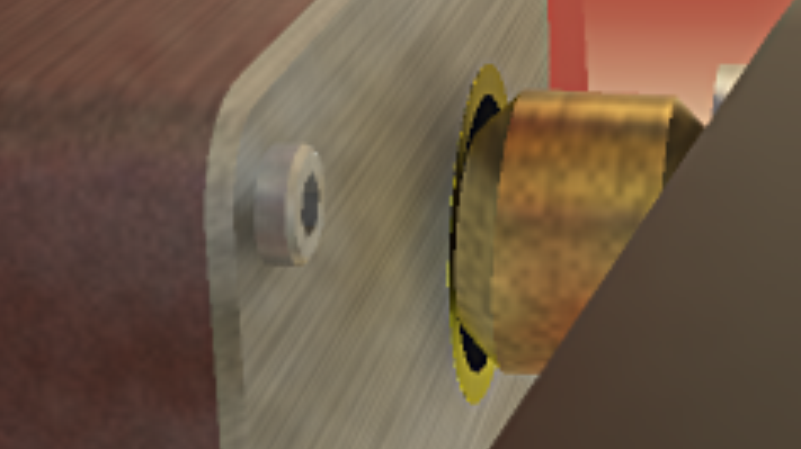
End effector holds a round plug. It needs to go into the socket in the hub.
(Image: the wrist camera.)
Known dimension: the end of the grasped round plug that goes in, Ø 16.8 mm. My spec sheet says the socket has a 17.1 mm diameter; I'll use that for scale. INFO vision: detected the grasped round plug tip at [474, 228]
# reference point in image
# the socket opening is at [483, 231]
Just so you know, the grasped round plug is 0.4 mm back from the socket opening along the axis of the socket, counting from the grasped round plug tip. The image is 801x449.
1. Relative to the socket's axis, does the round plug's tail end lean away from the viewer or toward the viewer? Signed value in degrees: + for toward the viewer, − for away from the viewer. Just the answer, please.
-1
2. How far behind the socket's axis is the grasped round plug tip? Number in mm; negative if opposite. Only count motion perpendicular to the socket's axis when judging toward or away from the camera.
-5.2
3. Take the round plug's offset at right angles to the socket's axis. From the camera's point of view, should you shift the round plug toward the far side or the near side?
The far side
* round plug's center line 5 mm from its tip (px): [559, 231]
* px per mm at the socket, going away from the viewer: 3.0
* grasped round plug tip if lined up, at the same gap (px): [489, 232]
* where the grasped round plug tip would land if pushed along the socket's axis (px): [467, 228]
